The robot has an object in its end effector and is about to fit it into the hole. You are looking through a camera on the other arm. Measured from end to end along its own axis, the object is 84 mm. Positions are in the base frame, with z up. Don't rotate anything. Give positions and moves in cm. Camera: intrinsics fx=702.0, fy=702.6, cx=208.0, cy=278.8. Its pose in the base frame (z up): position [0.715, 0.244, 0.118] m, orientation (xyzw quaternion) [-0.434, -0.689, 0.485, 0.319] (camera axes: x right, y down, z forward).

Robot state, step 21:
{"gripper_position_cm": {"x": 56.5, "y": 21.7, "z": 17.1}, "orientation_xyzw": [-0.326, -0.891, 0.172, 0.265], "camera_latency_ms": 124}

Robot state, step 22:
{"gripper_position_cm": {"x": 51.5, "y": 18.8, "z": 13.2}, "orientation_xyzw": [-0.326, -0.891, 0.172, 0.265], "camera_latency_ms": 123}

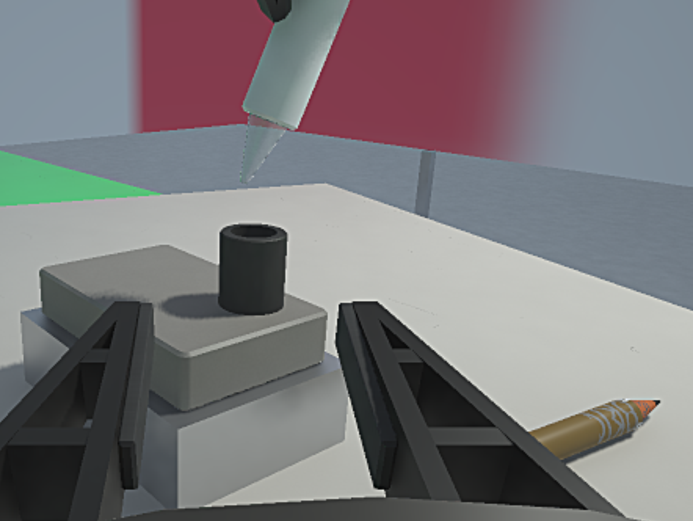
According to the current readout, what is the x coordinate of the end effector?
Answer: 51.5
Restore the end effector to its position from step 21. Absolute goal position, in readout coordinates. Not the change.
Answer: {"x": 56.5, "y": 21.7, "z": 17.1}
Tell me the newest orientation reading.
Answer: [-0.326, -0.891, 0.172, 0.265]
